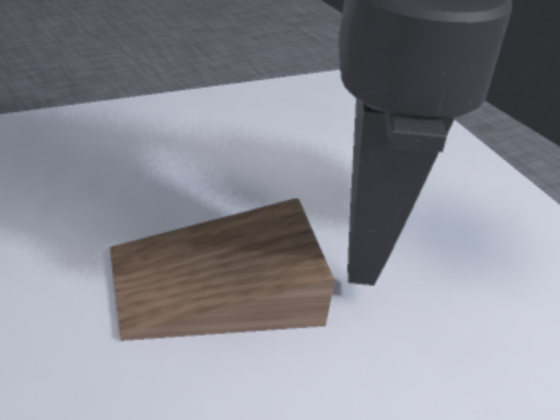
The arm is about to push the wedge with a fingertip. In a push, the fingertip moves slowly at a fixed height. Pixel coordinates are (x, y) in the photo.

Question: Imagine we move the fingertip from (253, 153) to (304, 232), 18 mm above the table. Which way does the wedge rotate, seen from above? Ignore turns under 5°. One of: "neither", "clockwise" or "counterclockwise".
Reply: clockwise
